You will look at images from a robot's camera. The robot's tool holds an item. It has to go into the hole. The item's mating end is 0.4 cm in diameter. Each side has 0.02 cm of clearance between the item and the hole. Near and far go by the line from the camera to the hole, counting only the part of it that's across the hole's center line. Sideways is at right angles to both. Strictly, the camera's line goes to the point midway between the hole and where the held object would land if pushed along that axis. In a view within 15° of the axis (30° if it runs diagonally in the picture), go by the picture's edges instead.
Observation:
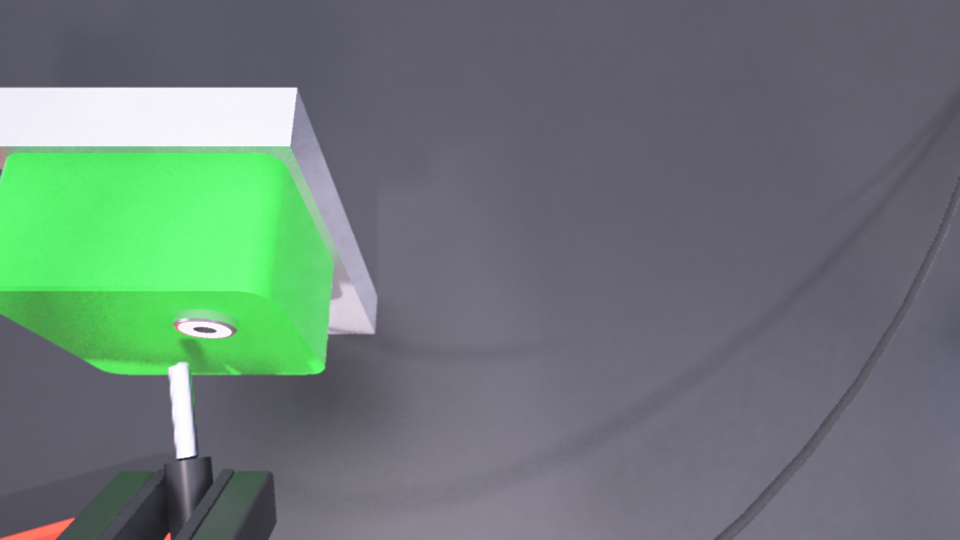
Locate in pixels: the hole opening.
(205, 329)
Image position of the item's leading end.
(178, 363)
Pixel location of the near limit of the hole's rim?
(205, 326)
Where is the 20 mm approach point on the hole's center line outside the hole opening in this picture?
(188, 434)
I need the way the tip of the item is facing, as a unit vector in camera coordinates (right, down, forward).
[-0.17, -0.96, 0.21]
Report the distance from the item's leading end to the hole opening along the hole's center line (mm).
6.8 mm
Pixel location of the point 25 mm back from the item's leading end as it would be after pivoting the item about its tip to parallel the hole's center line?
(156, 501)
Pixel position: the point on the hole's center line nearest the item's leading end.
(199, 364)
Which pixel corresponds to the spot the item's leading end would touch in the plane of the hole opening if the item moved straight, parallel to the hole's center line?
(184, 329)
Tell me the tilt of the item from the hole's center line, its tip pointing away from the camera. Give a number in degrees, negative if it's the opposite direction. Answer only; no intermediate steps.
-6.3
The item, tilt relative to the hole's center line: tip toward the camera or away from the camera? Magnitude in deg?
toward, 6.3°
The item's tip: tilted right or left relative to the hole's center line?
left
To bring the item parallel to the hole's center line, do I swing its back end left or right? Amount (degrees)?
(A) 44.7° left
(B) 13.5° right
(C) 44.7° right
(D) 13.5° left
D
